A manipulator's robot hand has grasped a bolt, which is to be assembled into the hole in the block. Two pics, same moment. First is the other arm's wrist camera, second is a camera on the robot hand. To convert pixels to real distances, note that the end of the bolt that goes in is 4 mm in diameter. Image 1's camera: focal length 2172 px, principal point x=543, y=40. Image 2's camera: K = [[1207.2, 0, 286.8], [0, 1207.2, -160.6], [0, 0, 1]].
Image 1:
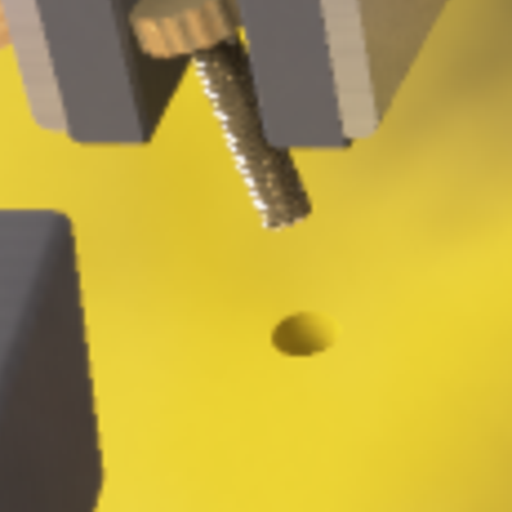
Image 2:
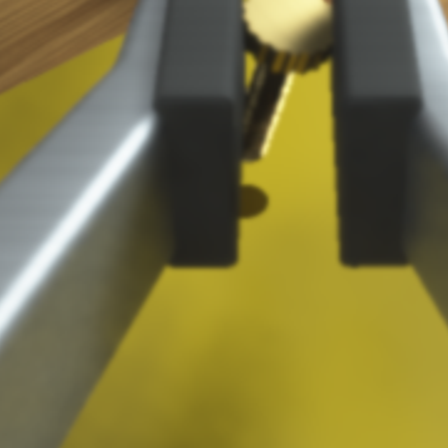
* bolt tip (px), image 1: x=289, y=216
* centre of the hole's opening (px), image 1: x=305, y=333
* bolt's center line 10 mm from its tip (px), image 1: x=239, y=101
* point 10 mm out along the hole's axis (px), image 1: x=285, y=230
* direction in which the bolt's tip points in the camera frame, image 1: [0.31, 0.87, 0.39]
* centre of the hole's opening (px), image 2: x=245, y=201
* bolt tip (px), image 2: x=246, y=149
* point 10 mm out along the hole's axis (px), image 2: x=243, y=132
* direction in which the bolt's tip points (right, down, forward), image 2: [-0.25, 0.79, 0.56]
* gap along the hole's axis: 9.6 mm
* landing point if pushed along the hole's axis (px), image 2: x=247, y=215
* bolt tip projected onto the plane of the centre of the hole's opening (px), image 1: x=308, y=314

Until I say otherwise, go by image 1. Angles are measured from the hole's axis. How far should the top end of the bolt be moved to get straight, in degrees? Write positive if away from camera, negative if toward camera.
-12°

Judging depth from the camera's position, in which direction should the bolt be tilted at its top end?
Toward the camera's position

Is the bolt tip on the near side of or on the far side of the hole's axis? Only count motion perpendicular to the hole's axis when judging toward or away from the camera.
far side

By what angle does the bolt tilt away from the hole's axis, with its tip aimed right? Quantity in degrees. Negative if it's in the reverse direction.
11

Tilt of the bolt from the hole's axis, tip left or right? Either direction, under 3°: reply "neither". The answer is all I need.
right

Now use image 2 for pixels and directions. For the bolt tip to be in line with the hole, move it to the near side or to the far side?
far side
